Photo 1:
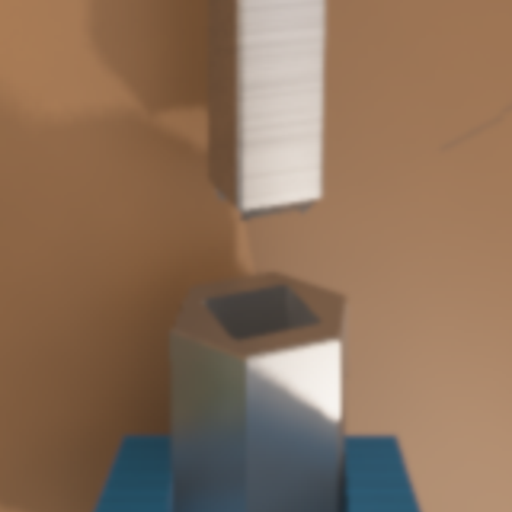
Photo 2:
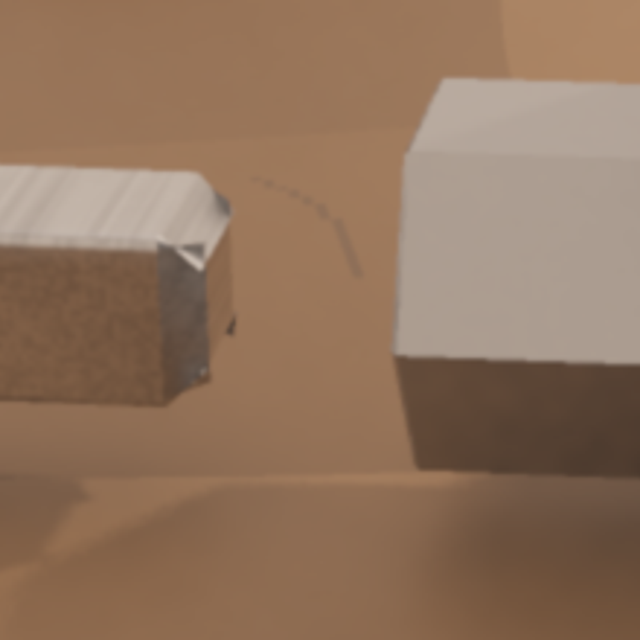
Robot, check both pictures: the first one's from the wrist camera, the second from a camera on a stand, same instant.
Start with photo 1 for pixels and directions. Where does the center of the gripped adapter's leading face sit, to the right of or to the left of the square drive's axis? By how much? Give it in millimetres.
left, 0.2 mm
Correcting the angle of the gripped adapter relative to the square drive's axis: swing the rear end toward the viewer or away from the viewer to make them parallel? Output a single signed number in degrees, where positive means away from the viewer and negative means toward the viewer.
0.1
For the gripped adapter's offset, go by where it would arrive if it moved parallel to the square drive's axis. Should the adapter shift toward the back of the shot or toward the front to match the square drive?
Toward the back
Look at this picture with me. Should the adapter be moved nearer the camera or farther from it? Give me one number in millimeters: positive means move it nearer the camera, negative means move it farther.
-2.2 mm
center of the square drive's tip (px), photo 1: (264, 204)
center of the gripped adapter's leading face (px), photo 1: (261, 311)
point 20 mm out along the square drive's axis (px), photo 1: (263, 379)
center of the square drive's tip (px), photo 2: (219, 290)
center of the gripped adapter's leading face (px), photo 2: (425, 272)
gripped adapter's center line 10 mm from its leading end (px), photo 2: (620, 279)
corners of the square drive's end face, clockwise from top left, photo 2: (233, 191), (239, 328), (205, 391), (199, 250)
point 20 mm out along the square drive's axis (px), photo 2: (605, 305)
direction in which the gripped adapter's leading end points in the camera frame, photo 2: [-1.00, -0.03, 0.07]
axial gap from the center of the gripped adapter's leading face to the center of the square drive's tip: 11.0 mm
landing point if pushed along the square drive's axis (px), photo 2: (213, 263)
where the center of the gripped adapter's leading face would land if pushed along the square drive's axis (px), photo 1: (262, 213)
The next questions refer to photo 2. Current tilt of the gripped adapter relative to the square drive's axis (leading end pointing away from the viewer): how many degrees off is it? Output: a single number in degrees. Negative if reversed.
0.0
